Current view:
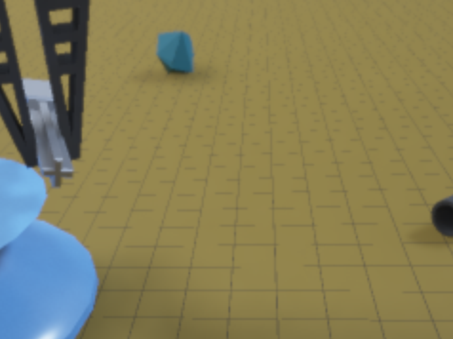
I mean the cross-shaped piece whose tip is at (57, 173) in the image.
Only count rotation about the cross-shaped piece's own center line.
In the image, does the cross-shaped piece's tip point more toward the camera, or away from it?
toward

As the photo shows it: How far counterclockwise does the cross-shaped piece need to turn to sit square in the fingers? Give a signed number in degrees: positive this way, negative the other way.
15
